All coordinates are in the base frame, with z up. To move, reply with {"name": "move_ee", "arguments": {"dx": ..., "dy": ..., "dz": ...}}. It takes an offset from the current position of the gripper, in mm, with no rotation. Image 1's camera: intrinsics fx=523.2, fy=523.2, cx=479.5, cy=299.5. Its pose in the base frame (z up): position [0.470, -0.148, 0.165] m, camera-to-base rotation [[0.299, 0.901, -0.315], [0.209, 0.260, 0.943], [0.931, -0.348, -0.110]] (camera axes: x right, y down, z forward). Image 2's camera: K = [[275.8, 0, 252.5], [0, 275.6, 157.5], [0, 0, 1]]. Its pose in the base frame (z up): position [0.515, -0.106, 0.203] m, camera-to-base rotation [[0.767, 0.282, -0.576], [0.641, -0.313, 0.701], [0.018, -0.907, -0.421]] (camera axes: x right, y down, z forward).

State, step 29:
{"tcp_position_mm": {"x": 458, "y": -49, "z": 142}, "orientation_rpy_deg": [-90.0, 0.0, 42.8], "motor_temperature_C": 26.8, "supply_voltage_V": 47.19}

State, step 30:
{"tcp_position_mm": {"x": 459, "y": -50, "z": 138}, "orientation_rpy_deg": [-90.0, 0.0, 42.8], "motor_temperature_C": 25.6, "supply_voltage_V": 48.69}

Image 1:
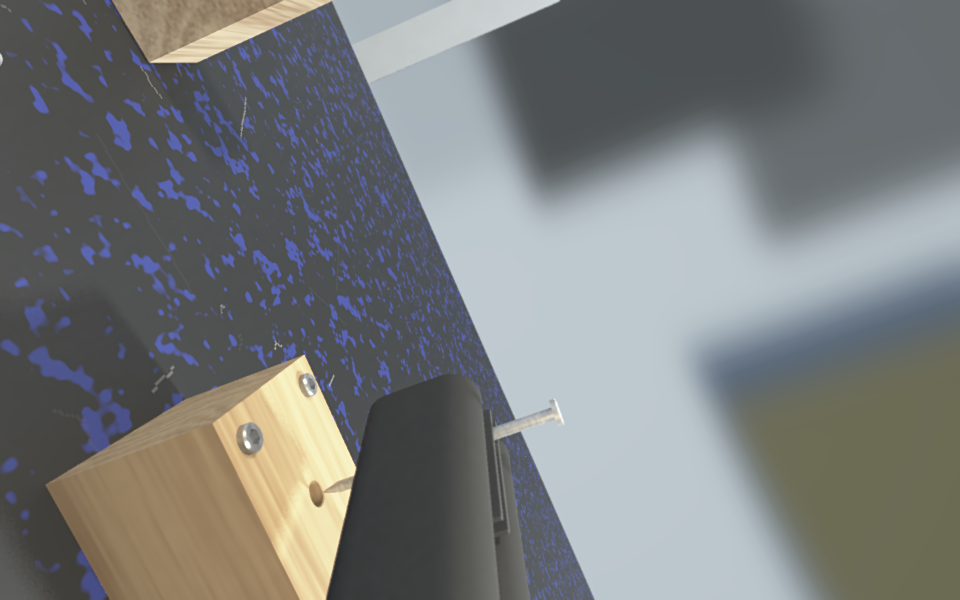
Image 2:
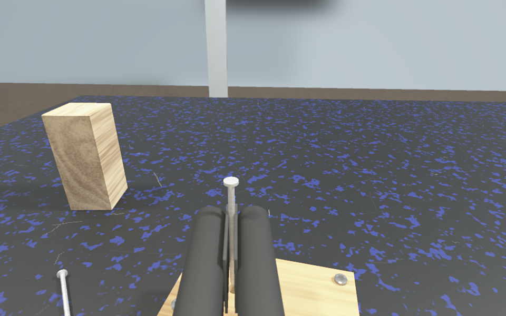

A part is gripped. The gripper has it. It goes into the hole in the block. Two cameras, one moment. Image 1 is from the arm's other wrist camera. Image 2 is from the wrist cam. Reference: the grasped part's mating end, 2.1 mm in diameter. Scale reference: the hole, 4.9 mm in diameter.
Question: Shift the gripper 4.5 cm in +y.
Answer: {"name": "move_ee", "arguments": {"dx": 0, "dy": 45, "dz": 0}}
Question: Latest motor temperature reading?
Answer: 25.6 C
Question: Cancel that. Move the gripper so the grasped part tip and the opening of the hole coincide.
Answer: {"name": "move_ee", "arguments": {"dx": 0, "dy": 1, "dz": -2}}
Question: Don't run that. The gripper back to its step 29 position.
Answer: {"name": "move_ee", "arguments": {"dx": -1, "dy": 1, "dz": 4}}
